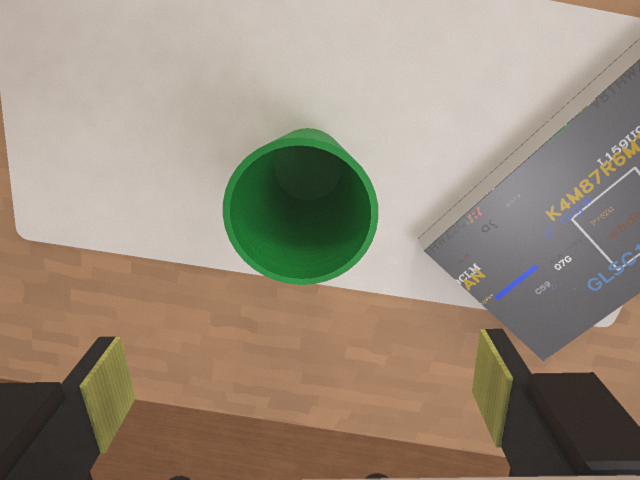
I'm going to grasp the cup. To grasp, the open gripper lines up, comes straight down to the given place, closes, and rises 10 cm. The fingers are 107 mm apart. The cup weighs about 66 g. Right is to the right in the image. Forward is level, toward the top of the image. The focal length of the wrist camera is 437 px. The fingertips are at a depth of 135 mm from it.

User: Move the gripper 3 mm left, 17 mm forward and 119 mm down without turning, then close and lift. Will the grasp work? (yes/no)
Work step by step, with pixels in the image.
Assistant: Open fingertips: [207, 198] and [403, 193]
Their height above the table: 66 mm
Way in: clear.
The fingers overlap it by 32 mm from their tips.
Width at the pads: 71 mm
Once gripped, the pads press on it head-on.
Weight: about 66 g
Center of mass: [305, 186], 1 mm horizontally from the middle of where it's gripped
The pads can hold that.
Answer: yes
